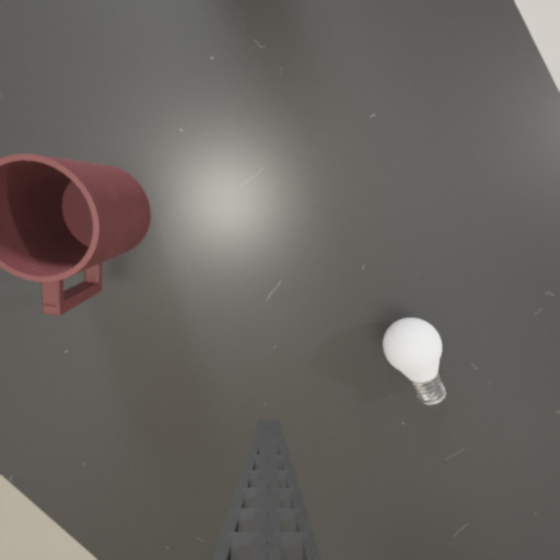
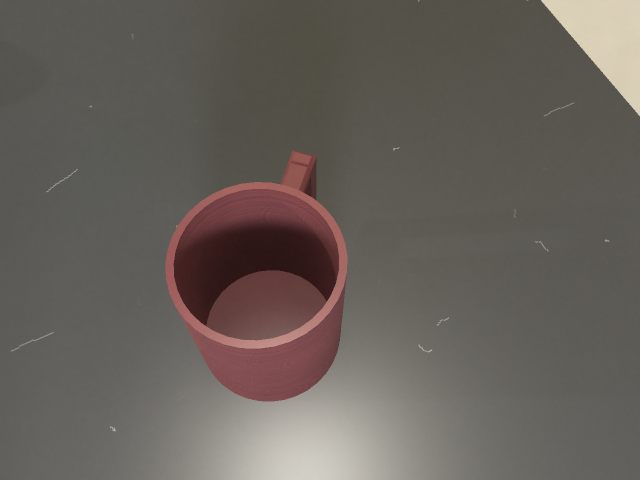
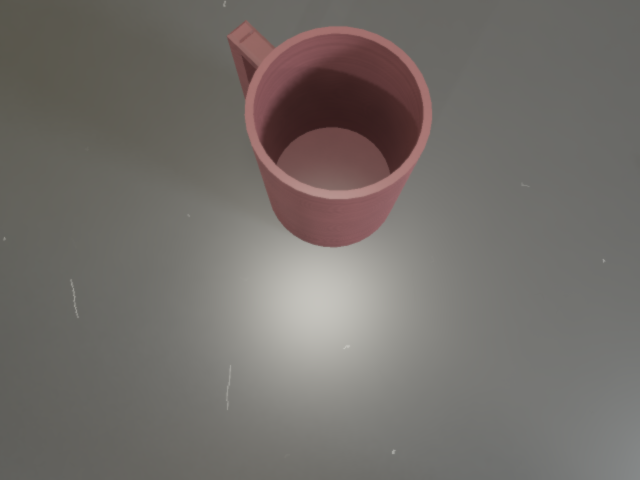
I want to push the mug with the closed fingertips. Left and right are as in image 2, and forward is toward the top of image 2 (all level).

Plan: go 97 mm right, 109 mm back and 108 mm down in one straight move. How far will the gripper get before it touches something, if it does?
About 159 mm
